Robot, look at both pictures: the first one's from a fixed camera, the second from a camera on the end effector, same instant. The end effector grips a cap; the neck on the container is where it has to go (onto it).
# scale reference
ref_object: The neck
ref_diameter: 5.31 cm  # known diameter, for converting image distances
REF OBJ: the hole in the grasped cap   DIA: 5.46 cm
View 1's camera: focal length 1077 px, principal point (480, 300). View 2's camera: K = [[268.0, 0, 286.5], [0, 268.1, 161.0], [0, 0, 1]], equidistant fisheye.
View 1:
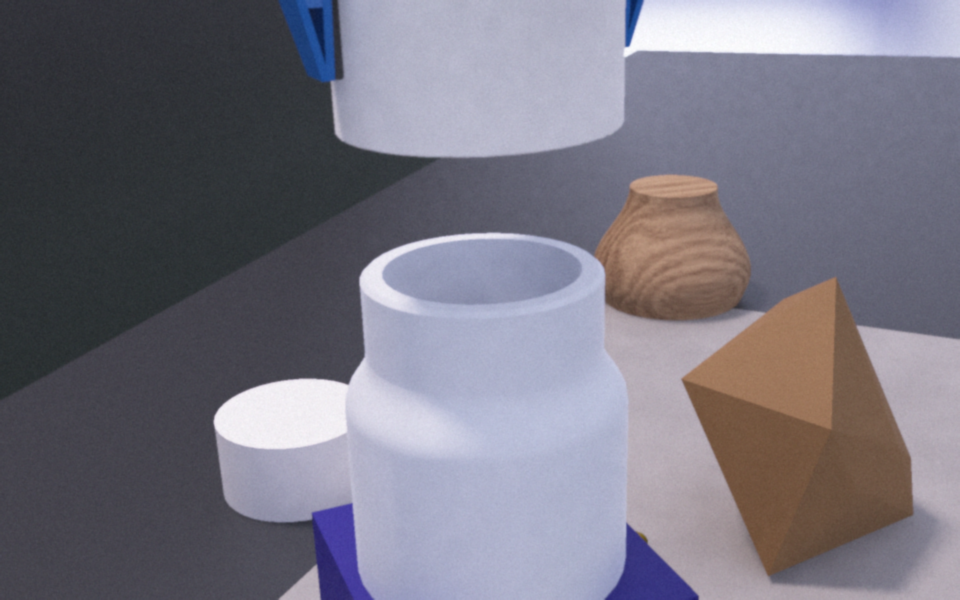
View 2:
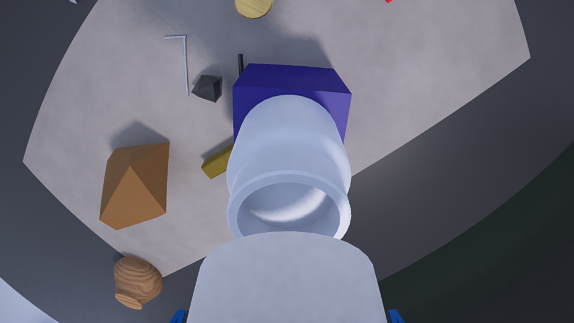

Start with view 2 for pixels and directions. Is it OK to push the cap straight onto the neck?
Yes. It's lined up and straight, so guide it straight on.
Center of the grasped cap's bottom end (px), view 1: (479, 123)
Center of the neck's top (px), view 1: (481, 268)
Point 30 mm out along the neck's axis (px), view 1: (477, 132)
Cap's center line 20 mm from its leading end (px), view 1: (475, 24)
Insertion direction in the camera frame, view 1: [0.03, 0.93, 0.36]
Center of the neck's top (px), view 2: (288, 223)
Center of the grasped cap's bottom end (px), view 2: (286, 289)
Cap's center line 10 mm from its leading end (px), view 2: (286, 314)
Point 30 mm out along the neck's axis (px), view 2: (288, 284)
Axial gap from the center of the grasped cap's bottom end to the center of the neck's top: 31.7 mm
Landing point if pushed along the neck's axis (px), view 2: (287, 223)
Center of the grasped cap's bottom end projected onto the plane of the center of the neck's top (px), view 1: (484, 268)
